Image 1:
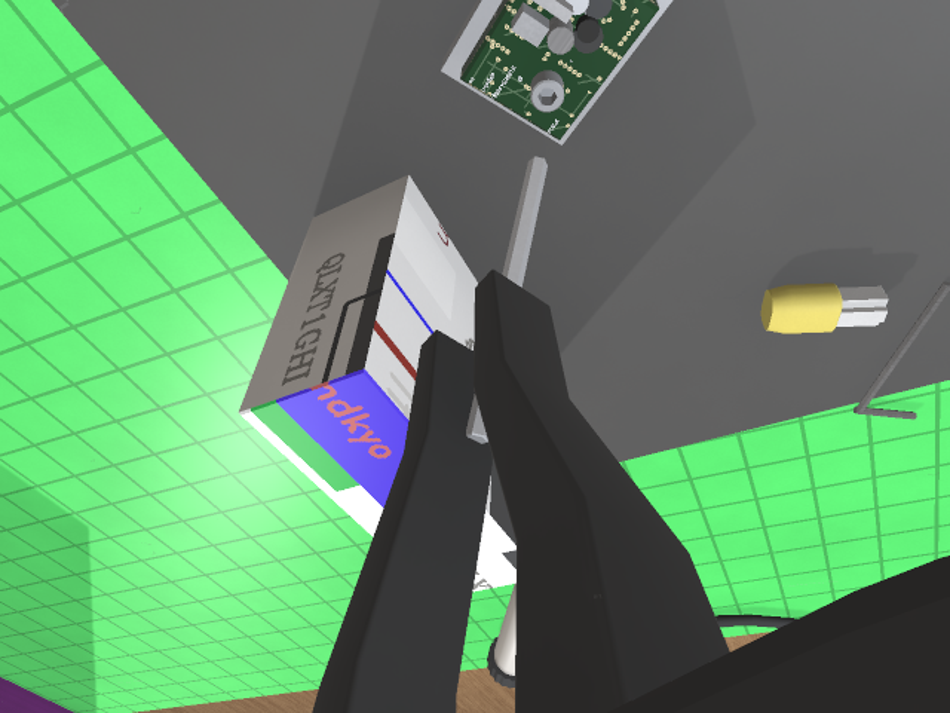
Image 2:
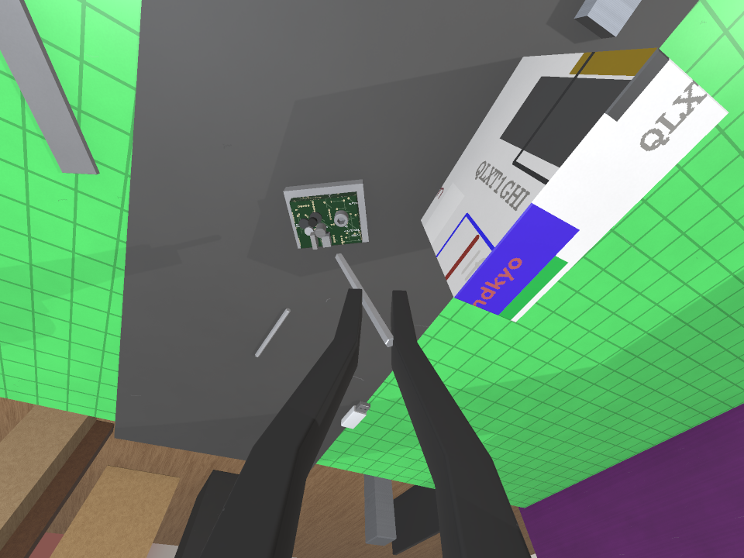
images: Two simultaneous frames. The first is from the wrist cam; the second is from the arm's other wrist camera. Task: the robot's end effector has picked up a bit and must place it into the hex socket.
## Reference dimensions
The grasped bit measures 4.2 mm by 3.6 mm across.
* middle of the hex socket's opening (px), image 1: (547, 96)
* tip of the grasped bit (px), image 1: (538, 162)
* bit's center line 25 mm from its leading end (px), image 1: (517, 256)
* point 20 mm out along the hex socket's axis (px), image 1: (549, 135)
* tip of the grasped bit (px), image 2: (339, 256)
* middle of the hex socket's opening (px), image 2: (341, 220)
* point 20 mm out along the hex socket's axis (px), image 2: (339, 236)
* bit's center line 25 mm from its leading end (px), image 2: (354, 282)
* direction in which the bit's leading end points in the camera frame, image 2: [-0.36, -0.50, 0.79]
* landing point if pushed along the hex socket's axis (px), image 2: (341, 225)
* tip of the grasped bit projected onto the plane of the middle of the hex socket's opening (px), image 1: (536, 89)

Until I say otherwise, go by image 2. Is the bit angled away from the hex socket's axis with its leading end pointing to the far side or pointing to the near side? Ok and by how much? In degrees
5° to the far side

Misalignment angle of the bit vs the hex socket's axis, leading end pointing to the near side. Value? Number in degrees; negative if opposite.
-5

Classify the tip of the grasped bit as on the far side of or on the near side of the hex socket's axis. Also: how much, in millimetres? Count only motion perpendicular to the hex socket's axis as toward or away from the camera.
3 mm to the far side

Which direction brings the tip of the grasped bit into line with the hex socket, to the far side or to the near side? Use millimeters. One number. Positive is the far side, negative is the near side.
-3

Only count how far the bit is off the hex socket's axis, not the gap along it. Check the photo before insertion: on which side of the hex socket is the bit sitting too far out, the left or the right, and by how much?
The right, 1 mm

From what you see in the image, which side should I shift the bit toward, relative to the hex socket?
The left

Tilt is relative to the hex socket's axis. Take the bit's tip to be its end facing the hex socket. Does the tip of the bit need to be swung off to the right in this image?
Yes.

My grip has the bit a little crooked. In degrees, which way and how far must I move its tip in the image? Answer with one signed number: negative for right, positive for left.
-18°

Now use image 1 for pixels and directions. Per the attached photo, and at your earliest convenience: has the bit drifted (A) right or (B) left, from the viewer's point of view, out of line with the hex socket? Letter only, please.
B
